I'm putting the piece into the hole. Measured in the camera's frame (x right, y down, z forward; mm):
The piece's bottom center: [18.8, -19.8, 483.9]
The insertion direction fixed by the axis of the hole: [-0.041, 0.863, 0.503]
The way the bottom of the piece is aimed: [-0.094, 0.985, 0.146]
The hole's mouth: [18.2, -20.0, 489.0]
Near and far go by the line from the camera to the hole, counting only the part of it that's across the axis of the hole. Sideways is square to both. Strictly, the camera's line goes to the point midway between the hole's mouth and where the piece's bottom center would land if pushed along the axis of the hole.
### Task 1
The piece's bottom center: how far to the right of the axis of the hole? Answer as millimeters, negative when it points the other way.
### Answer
+0.8

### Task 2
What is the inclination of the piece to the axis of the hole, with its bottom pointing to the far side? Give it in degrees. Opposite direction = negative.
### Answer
-22

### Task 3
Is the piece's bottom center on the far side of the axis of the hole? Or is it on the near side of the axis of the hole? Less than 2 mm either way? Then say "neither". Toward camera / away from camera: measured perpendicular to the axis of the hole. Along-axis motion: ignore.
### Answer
Near side

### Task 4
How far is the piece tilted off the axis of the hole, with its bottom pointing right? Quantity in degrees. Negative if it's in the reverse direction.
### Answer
-2
